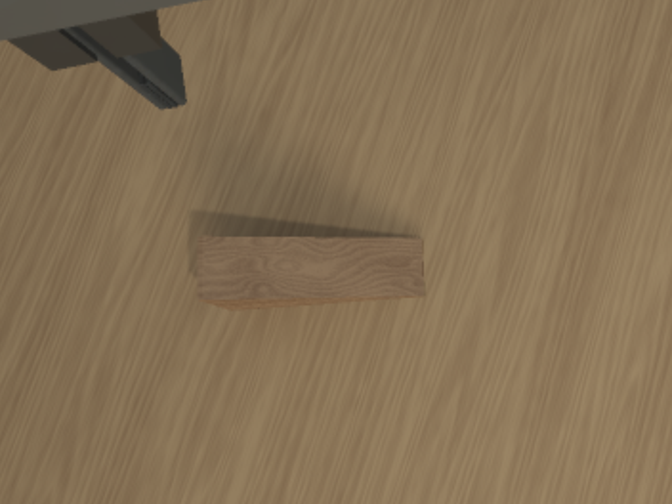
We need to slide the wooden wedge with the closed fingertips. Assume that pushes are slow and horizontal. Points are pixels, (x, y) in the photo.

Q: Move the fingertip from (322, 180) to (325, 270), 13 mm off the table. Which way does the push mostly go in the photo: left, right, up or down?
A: down

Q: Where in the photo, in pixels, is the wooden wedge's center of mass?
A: (290, 272)

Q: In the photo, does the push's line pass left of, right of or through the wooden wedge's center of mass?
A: Right of it

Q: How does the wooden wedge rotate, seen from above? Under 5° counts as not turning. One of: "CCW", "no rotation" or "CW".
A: CW
